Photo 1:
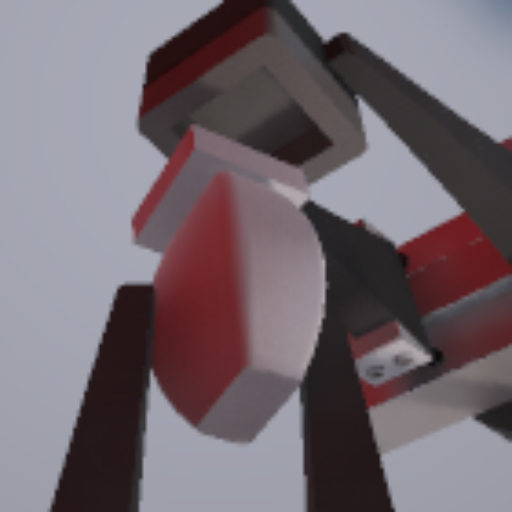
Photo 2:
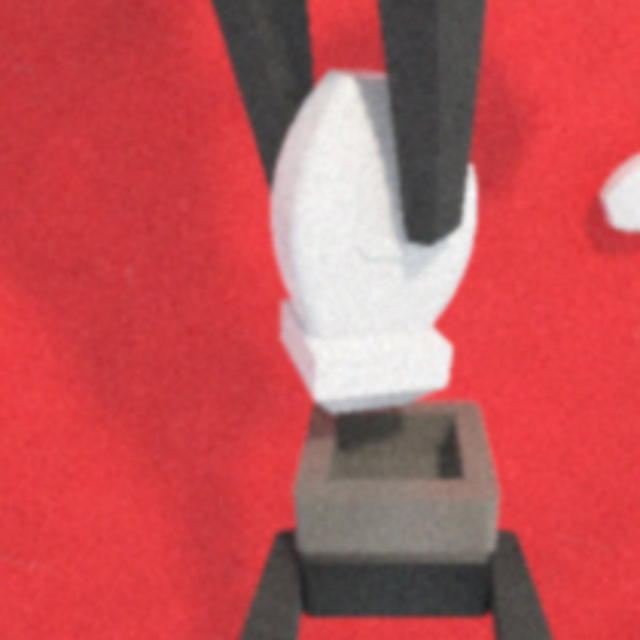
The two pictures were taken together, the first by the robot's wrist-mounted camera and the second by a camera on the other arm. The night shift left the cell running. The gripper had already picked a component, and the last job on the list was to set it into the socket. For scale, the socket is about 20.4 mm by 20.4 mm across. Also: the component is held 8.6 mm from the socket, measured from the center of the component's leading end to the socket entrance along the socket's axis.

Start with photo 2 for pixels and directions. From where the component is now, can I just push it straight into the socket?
No. Tilt the component's rear end 6 degrees left and 3 degrees away from the camera, pivoting on its tip. Roll it 22 degrees clockwise, as seen from its rear end. Move the component 6.0 mm right and 2.9 mm toward the camera. Then push it straight in.
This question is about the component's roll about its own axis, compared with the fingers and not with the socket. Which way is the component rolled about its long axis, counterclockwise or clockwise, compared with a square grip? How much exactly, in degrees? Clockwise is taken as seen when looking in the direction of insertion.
Clockwise, 29 degrees
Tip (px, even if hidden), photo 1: (214,174)
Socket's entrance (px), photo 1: (252,136)
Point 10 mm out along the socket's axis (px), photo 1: (253,172)
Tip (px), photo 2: (357,389)
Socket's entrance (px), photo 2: (396,444)
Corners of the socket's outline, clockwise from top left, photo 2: (337,413), (454,413), (465,480), (327,480)
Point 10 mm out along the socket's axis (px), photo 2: (396,388)
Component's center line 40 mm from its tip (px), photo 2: (380,128)
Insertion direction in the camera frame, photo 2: [0.00, 0.91, 0.42]
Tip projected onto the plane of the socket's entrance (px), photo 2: (358,435)
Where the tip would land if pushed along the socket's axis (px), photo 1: (215,144)
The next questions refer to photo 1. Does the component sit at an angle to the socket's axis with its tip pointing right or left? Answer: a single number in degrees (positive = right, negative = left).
-6
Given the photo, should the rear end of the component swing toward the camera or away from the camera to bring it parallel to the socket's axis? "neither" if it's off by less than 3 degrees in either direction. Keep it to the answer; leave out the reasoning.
neither
